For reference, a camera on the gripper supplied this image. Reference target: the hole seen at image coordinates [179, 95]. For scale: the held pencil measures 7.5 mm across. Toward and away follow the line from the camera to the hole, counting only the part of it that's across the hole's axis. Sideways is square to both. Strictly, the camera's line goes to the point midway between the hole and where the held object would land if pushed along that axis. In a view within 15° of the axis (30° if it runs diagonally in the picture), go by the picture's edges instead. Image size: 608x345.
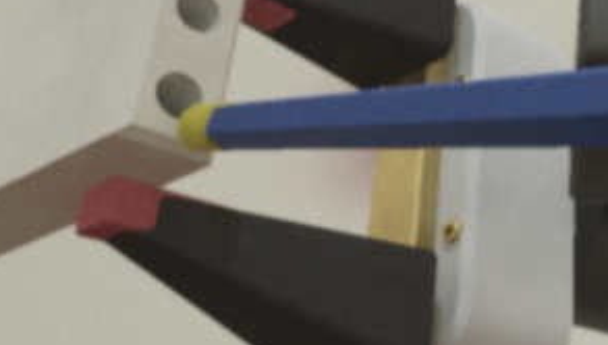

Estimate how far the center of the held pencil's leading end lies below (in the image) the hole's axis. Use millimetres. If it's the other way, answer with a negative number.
6
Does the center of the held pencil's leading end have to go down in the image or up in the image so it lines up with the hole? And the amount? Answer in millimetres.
6 mm up
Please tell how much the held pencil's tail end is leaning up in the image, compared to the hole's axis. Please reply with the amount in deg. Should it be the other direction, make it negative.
-7
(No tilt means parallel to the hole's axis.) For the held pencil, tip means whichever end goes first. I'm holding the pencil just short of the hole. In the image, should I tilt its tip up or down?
Down
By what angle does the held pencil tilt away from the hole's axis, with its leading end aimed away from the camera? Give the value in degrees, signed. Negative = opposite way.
20
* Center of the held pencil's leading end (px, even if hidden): (201, 128)
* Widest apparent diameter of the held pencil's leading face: 37 px
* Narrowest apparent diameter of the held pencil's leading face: 34 px
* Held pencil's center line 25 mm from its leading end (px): (263, 124)
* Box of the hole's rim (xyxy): [155, 71, 203, 119]
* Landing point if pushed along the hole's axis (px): (195, 130)
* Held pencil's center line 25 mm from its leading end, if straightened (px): (304, 80)
